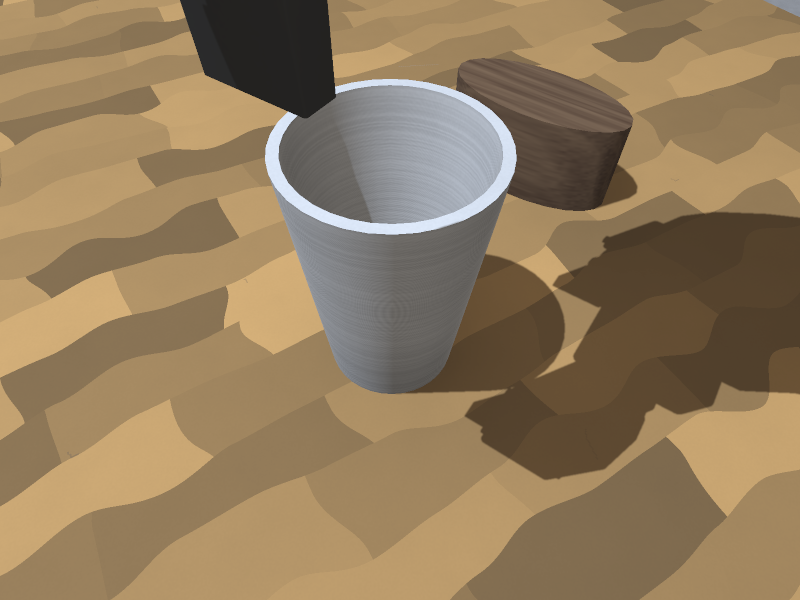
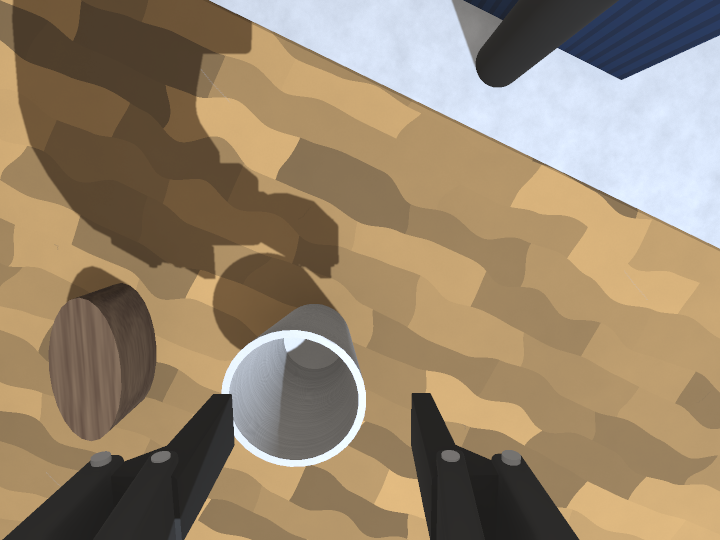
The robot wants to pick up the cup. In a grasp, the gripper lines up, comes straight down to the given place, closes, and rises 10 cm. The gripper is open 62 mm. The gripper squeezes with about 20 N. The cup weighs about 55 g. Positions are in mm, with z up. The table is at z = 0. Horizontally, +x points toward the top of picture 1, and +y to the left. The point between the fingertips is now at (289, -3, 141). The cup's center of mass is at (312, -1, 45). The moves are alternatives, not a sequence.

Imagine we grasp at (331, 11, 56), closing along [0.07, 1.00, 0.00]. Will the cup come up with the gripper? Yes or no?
No

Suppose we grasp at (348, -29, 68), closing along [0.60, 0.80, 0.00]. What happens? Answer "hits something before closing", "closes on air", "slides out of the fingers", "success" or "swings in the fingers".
closes on air

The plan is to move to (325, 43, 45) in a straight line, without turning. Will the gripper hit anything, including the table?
Yes

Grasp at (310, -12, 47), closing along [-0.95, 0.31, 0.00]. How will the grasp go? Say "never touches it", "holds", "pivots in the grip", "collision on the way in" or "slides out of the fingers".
collision on the way in

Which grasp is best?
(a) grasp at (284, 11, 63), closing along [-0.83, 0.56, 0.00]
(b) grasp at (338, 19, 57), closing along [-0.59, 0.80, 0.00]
(a)

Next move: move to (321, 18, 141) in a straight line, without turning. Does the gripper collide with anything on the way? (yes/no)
no
